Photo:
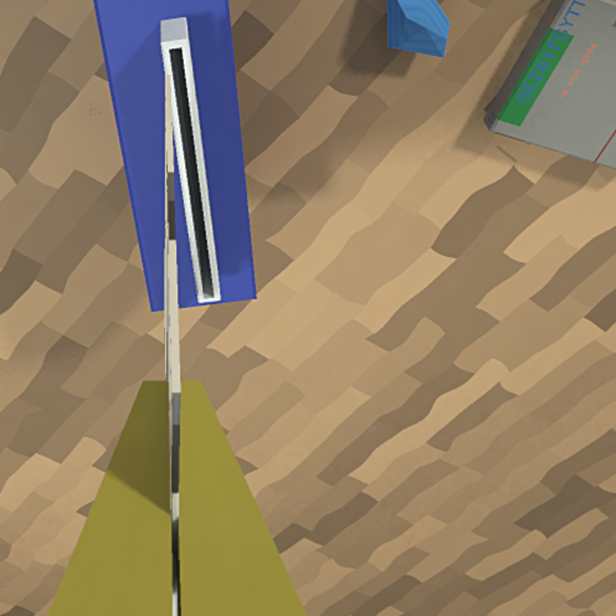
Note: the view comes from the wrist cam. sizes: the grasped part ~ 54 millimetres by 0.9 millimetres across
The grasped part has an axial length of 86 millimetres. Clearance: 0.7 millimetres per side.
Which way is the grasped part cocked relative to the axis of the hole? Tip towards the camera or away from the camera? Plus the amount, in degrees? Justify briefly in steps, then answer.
Tip at (167, 214)
50 mm back along its center line: (170, 380)
If it were straight, that would be at (174, 392)
The difference has a component of 11.8 px towards the camera
At about 4.93 px/mm, that's 11.8 / 4.93 = 2.4 mm
Its rear end leans asin(2.4 / 50) = 3° that way, so its tip points away from the camera
Answer: away, 3°
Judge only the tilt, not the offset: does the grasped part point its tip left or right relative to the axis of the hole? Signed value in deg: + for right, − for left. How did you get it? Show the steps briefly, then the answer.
Tip at (167, 214)
50 mm back along its center line: (170, 380)
If it were straight, that would be at (174, 392)
The difference has a component of 2.8 px left
At about 6.6 px/mm, that's 2.8 / 6.6 = 0.4 mm
Its rear end leans asin(0.4 / 50) = 0° that way
Answer: 0
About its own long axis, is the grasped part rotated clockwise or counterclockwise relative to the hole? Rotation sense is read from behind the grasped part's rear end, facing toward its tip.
clockwise
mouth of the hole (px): (193, 185)
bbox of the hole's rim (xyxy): [168, 47, 214, 298]
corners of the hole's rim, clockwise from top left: (168, 49), (181, 47), (214, 297), (203, 298)
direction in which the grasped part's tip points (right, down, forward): [0.00, -0.65, 0.76]
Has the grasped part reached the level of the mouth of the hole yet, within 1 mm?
no
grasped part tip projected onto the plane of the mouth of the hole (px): (166, 186)
